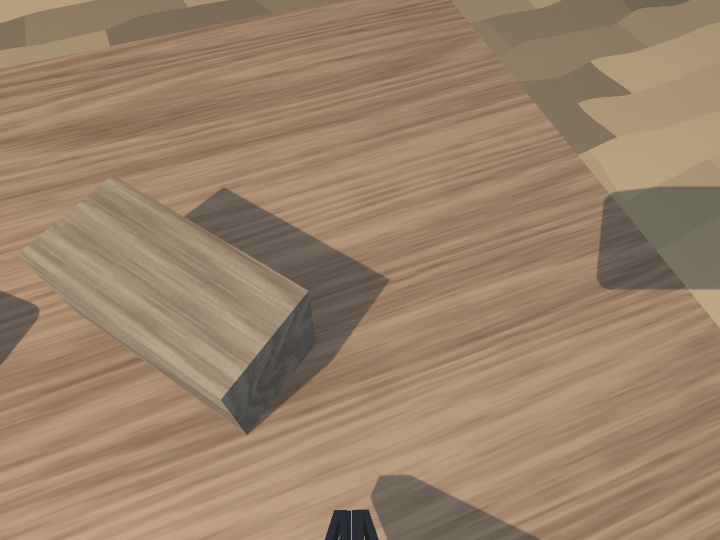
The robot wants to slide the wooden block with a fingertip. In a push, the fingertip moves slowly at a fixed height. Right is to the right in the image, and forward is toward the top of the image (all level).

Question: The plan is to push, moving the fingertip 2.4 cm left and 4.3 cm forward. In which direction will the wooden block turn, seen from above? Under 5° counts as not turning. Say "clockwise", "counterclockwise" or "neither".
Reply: counterclockwise

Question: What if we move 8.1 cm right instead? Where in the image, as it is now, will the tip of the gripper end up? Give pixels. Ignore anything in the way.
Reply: [700, 518]
